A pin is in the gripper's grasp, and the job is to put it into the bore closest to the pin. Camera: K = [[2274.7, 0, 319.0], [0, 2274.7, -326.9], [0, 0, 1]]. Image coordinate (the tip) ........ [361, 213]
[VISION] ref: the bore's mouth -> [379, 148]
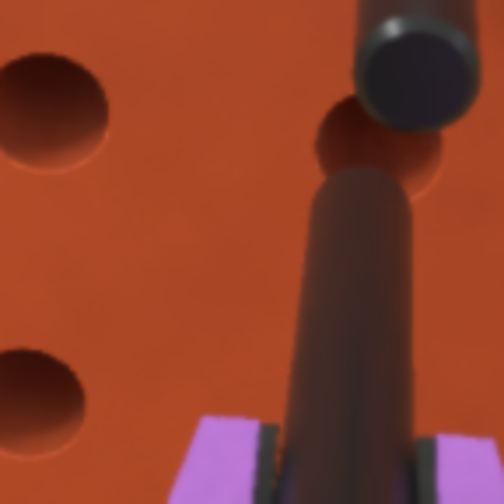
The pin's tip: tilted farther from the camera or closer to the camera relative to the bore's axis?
farther

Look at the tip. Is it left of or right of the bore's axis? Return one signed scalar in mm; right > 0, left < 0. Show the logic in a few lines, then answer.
Tip at [361, 213], bore at [379, 148]
Gap along the axis ≈ 9.5 mm
Pushed straight in, it lands at [364, 138]
Its miss has a component of 15.3 px left
Scale that way ≈ 15.64 px/mm
Offset = 15.3 / 15.64 = 1.0 mm
Answer: -1.0

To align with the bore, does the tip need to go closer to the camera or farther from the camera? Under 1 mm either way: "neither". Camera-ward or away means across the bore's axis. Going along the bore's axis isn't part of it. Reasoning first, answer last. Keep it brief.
Tip at [361, 213], bore at [379, 148]
Gap along the axis ≈ 9.5 mm
Pushed straight in, it lands at [364, 138]
Its miss has a component of 9.8 px closer to the camera
Scale that way ≈ 14.13 px/mm
Offset = 9.8 / 14.13 = 0.7 mm
Answer: neither

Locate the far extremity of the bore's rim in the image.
[377, 206]

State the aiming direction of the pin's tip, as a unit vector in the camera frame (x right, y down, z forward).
[0.04, -0.10, 0.99]

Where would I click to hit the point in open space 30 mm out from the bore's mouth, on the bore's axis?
[371, 427]
